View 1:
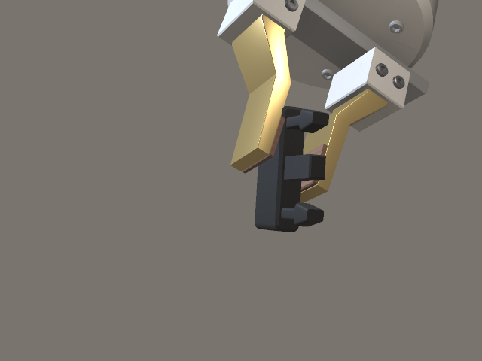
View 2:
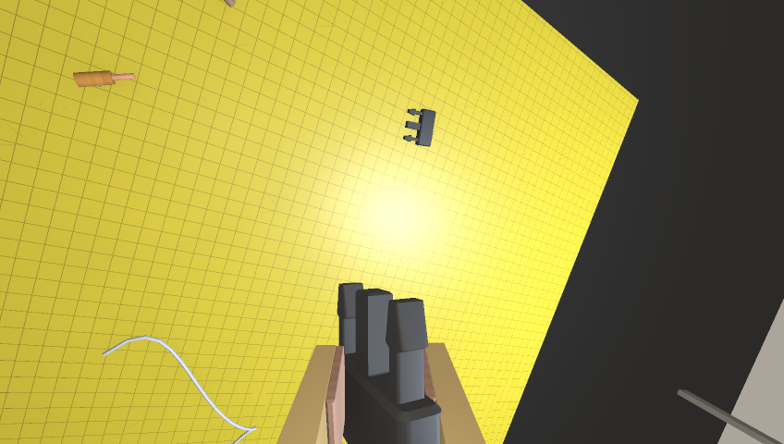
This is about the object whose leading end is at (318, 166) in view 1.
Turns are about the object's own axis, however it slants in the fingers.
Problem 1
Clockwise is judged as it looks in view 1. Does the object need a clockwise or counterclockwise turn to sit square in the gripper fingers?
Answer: Clockwise
